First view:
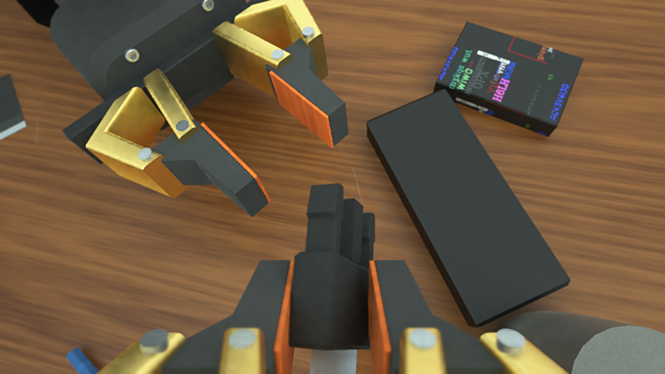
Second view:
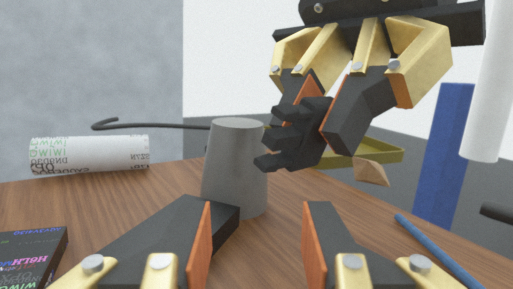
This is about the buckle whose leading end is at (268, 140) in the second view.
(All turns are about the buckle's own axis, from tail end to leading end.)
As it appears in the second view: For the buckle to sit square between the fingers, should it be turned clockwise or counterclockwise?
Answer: counterclockwise
